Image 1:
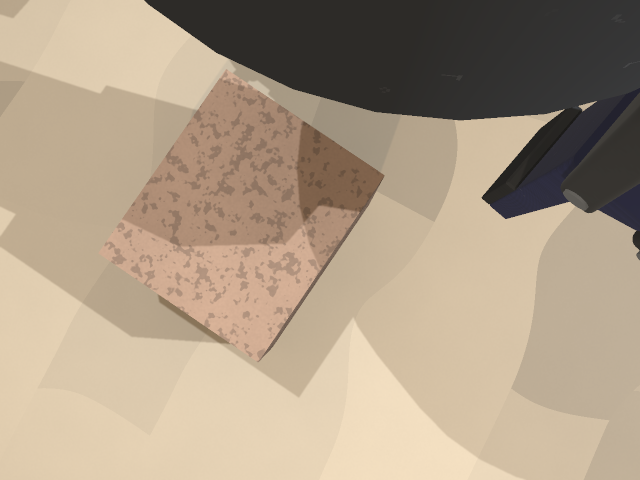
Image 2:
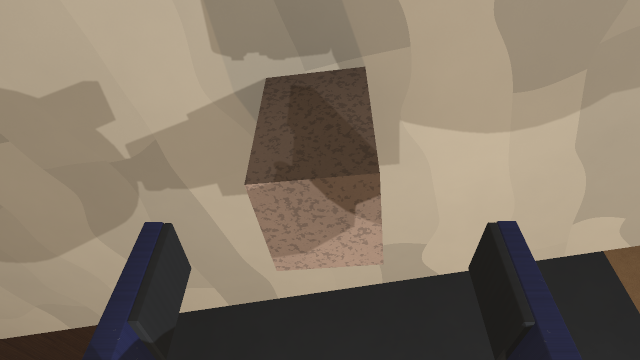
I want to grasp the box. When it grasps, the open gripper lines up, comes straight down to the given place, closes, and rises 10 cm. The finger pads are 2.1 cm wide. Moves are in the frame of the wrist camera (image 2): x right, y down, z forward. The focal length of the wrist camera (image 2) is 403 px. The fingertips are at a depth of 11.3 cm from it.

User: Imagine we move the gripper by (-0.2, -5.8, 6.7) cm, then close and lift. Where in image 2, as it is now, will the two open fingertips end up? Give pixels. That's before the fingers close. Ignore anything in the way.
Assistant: (228, 92) and (412, 91)

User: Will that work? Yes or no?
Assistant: No

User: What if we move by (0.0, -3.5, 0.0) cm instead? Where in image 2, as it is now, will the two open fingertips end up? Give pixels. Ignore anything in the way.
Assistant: (183, 120) and (476, 118)

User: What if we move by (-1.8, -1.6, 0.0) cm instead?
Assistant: (120, 190) and (412, 189)

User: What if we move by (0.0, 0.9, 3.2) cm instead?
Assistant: (212, 255) and (442, 255)

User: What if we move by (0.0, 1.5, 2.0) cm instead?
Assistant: (203, 281) and (452, 281)

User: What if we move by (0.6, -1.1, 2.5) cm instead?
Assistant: (226, 201) and (466, 200)

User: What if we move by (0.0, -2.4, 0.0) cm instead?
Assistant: (183, 159) and (476, 157)
